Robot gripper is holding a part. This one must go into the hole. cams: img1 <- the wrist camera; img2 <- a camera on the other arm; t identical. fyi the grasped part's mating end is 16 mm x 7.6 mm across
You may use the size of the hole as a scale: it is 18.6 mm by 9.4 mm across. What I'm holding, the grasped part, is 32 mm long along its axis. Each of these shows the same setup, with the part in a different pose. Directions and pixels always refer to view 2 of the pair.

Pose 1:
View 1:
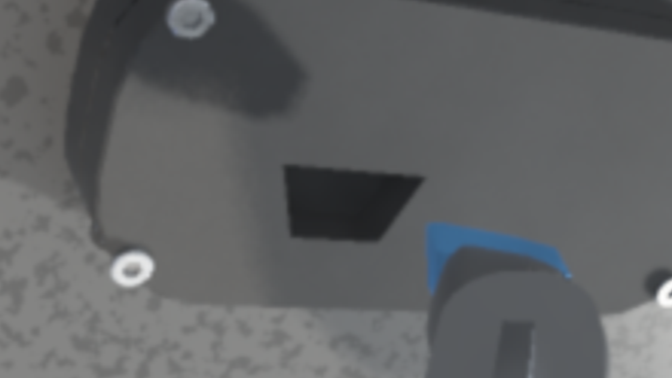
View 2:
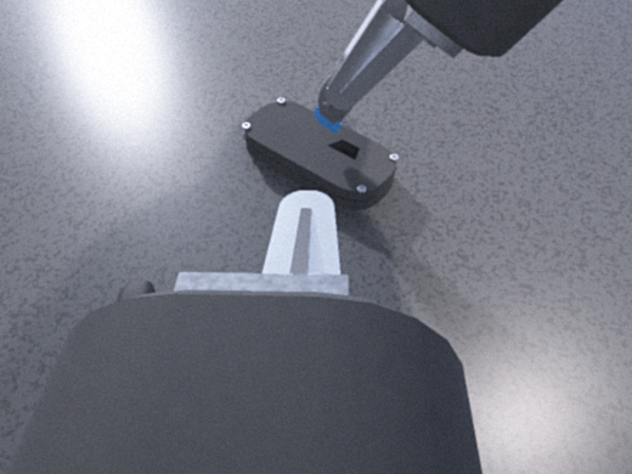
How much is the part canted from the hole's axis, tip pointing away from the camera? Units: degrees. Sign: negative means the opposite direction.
6.6

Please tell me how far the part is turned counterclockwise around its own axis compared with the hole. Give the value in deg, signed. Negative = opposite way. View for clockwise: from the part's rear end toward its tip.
-0.4

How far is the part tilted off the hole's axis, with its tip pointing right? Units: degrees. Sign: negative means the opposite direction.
-10.0

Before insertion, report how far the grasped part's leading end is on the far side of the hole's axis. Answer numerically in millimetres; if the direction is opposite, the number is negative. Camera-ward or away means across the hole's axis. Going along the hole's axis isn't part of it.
4.2

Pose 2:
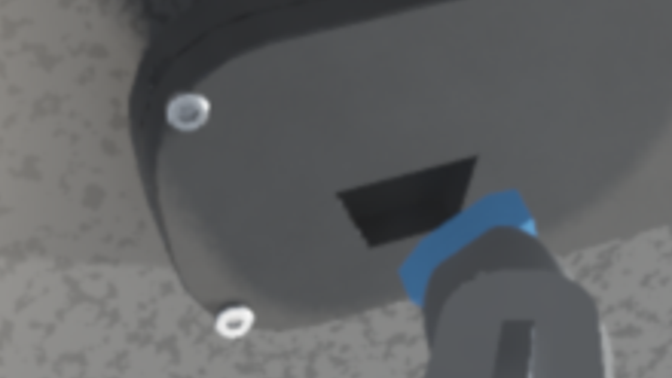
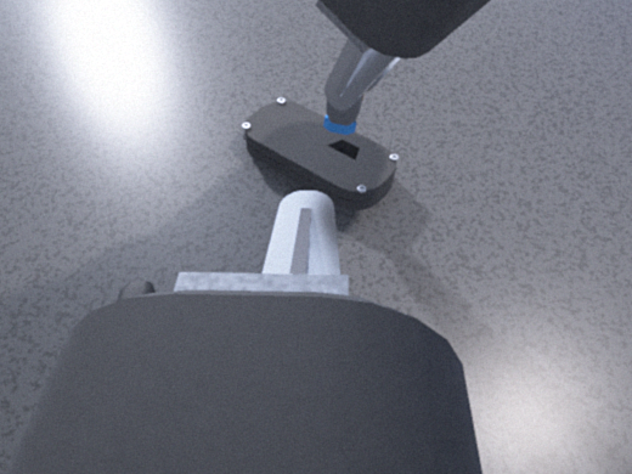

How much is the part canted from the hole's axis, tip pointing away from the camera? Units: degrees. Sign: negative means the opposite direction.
2.6

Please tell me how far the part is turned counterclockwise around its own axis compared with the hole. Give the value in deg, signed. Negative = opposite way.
28.1

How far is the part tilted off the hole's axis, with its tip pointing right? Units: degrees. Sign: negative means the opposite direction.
-4.0

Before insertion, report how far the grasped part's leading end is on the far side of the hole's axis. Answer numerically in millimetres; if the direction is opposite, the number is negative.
-3.6

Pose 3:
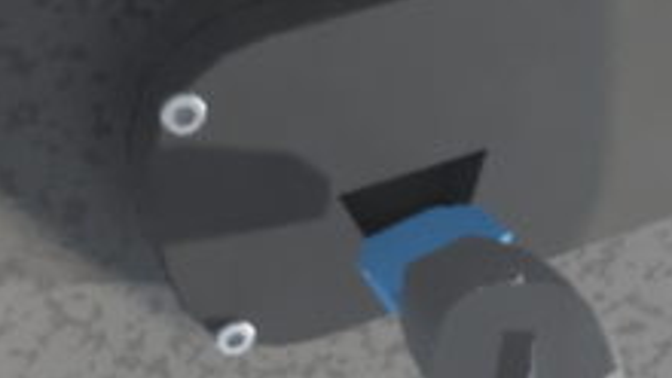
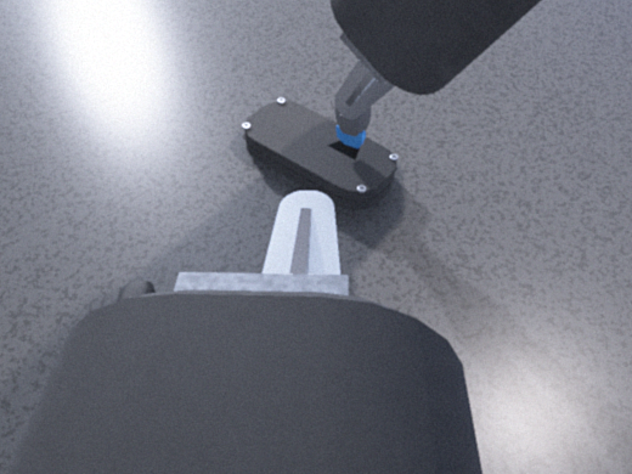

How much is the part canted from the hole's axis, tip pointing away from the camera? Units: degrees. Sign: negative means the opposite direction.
-10.3

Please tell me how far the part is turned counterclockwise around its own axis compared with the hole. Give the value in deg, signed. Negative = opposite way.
-0.3

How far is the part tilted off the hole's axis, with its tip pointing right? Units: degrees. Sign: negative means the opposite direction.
6.4

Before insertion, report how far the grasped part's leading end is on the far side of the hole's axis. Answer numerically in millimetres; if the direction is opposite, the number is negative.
-2.6

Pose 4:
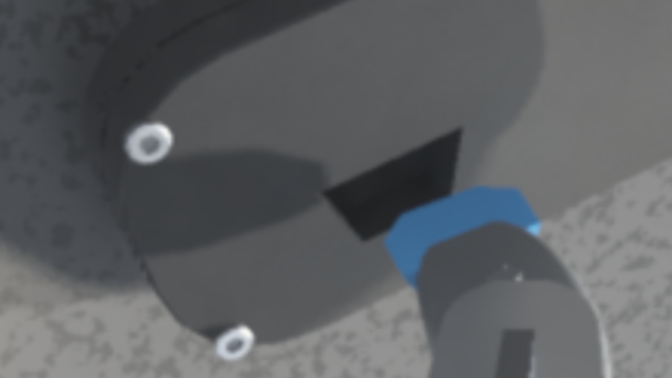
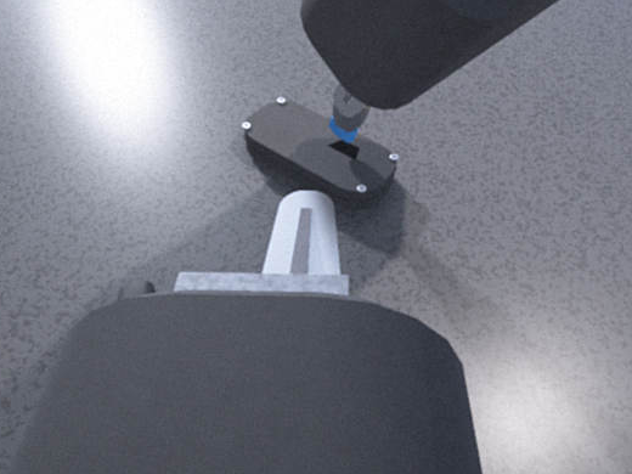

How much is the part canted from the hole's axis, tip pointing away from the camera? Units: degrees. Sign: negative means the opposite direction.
-1.0

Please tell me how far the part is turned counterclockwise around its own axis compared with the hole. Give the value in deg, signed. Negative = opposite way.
-0.7

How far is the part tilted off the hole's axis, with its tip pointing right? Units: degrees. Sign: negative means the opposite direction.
-7.0

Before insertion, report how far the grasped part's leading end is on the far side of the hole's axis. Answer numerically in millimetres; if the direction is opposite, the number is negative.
1.4
